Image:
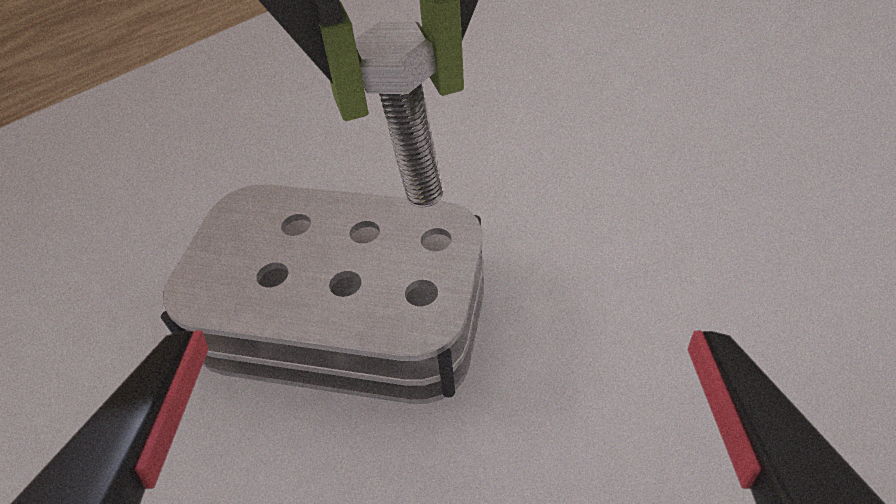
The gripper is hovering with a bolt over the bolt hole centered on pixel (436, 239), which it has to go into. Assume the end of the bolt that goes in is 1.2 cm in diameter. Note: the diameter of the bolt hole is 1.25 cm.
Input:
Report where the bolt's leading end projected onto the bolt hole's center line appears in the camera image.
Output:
(425, 141)

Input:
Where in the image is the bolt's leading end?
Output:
(425, 194)

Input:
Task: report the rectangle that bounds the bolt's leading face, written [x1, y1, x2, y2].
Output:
[407, 181, 443, 208]

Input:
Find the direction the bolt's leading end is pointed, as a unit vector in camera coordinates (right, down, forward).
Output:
[0.14, 0.63, 0.77]

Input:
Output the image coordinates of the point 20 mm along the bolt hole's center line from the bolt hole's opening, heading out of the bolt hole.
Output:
(432, 204)

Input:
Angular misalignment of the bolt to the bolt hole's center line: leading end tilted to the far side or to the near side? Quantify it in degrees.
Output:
far side, 1.0 degrees

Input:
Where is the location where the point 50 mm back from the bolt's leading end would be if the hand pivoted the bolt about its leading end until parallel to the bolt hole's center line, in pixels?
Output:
(407, 52)

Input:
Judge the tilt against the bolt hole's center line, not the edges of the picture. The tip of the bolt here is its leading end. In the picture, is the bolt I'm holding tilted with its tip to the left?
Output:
No

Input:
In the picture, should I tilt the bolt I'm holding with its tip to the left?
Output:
Yes

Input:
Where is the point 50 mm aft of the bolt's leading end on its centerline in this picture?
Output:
(392, 56)

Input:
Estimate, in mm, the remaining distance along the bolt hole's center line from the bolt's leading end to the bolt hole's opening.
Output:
50.1 mm

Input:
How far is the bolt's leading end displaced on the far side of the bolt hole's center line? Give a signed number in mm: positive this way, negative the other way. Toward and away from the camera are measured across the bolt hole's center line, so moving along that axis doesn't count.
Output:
-26.1

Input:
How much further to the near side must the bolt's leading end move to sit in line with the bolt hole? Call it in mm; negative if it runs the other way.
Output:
-26.1

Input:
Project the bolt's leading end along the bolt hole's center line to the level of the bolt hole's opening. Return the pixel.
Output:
(437, 291)

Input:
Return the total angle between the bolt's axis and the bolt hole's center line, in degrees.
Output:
4.6 degrees
